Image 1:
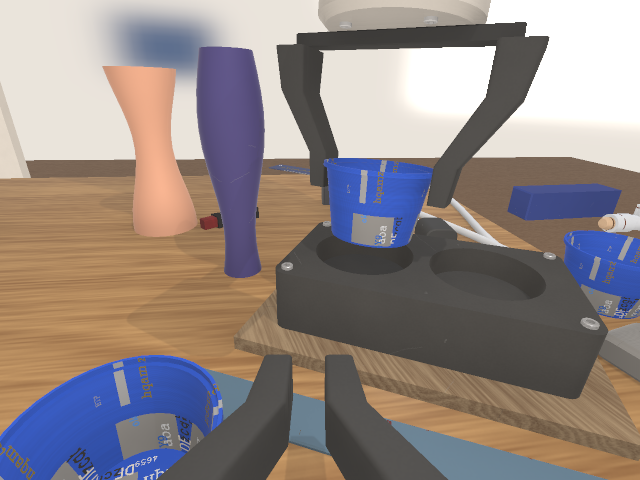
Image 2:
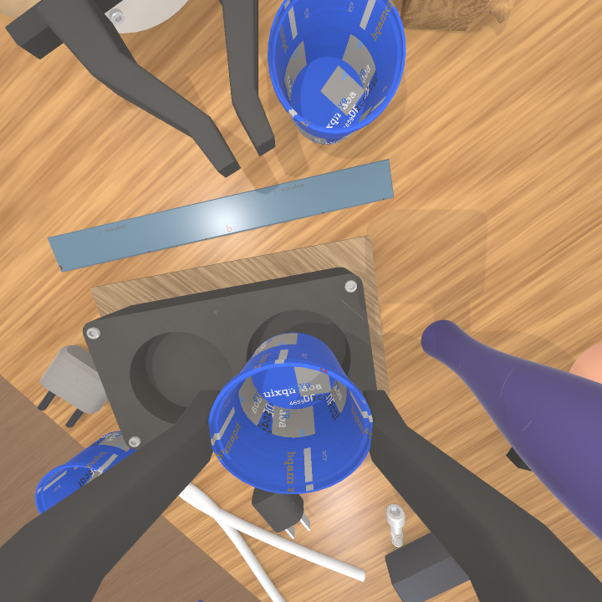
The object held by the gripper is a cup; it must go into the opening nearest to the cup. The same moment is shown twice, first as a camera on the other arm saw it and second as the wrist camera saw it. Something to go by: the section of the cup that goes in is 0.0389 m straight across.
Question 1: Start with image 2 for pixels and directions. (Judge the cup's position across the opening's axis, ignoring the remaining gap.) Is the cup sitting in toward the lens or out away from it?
out
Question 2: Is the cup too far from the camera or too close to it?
Too far from the camera, by 1.6 mm.
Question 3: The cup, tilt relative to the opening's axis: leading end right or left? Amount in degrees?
0 degrees
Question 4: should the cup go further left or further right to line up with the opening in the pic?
further right
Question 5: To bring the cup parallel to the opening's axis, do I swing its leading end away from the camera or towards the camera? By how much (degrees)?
Away, 6 degrees
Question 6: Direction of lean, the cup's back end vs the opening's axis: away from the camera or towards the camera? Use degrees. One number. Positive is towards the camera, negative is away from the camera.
-6
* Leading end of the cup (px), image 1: (370, 234)
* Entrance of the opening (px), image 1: (364, 251)
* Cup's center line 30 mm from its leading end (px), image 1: (378, 173)
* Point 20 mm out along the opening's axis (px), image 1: (367, 213)
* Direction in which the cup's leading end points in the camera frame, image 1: [-0.08, 0.94, 0.32]
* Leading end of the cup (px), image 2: (293, 373)
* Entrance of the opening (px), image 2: (298, 360)
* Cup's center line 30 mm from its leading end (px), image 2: (291, 425)
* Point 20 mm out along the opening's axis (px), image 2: (298, 382)
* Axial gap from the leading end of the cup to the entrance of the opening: 9.2 mm
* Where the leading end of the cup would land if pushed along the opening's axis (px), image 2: (294, 363)
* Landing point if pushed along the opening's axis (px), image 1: (369, 250)
